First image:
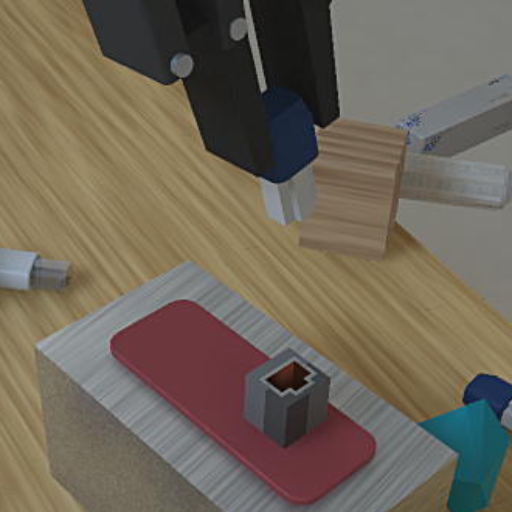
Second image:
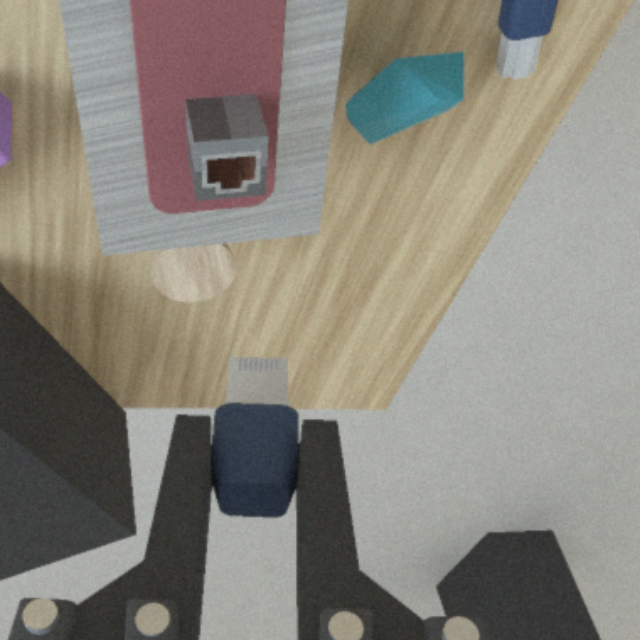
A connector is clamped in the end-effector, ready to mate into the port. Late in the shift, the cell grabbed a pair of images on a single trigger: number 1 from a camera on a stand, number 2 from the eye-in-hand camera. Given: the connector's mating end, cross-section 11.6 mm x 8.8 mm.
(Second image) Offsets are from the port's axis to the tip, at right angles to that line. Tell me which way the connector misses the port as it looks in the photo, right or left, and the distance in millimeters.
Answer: Left, 4 millimeters
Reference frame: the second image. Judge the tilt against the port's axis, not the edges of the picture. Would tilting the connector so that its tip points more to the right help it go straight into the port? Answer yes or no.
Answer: no
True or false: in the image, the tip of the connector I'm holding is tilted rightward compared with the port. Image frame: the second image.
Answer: True
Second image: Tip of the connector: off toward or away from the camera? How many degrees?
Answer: Away, 8°
